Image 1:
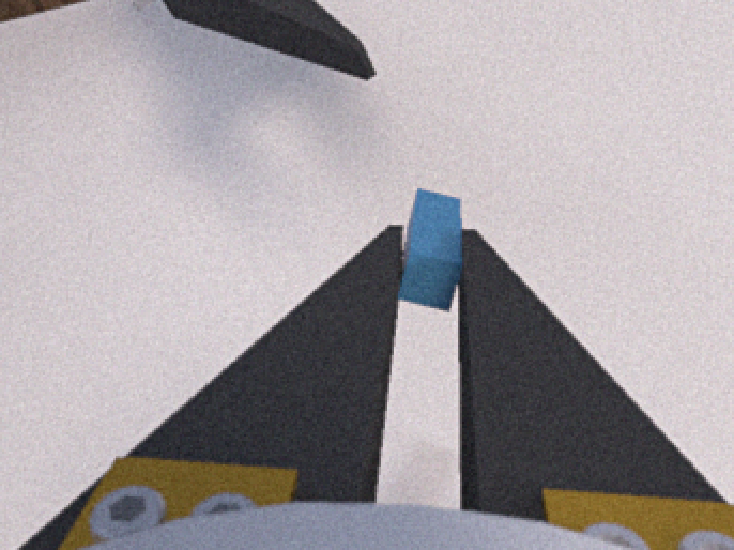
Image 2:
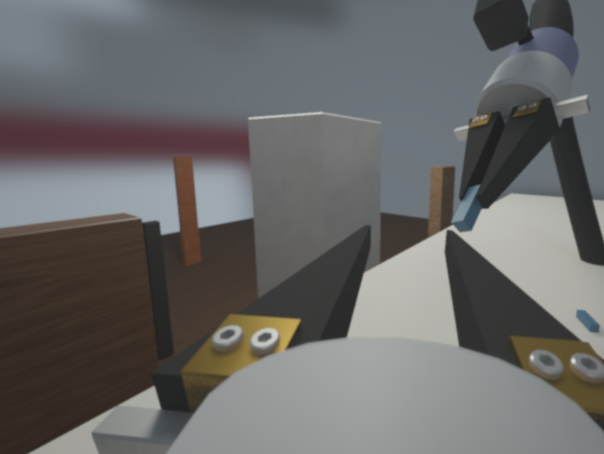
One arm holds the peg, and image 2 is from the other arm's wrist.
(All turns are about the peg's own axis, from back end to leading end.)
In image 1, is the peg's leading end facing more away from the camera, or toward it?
away
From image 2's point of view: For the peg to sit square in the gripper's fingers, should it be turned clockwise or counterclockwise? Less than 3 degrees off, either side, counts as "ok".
clockwise
